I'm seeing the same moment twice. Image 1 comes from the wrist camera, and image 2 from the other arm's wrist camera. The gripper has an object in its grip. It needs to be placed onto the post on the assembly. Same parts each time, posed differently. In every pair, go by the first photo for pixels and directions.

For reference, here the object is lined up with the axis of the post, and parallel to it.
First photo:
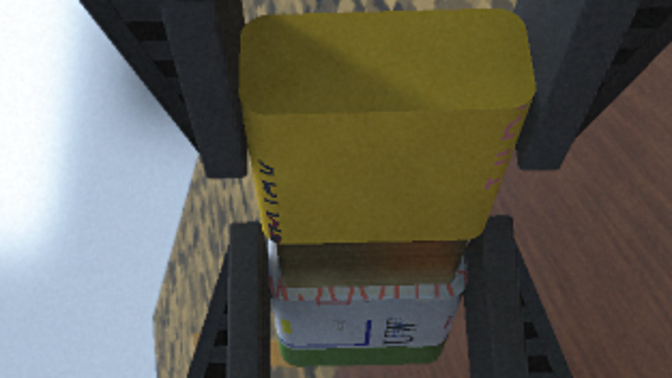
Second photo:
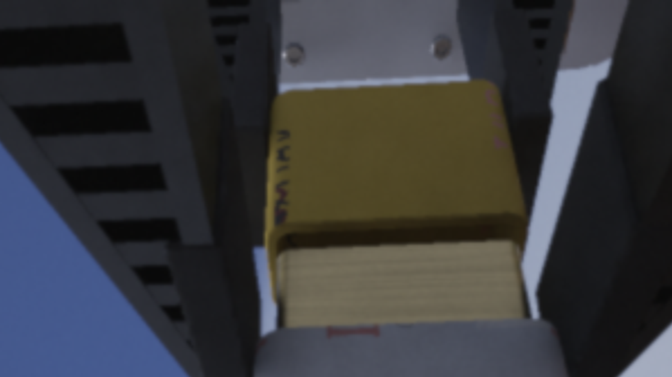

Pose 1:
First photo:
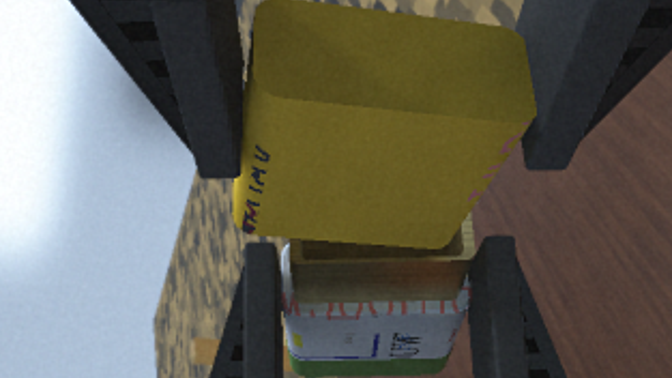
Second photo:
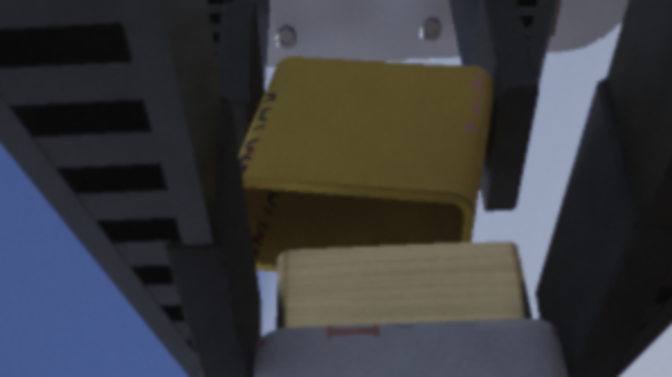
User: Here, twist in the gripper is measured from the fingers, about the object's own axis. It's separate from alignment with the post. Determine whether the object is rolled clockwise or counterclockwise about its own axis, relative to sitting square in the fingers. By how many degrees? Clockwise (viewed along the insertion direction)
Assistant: 0 degrees
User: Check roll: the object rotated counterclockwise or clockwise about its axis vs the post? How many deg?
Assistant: 0 degrees
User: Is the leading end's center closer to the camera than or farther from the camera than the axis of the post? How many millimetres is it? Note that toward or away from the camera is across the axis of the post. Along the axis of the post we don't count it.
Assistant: closer, 1 mm
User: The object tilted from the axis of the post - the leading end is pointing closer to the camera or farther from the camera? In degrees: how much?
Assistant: closer, 2 degrees
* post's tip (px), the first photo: (380, 231)
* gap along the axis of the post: 10 mm
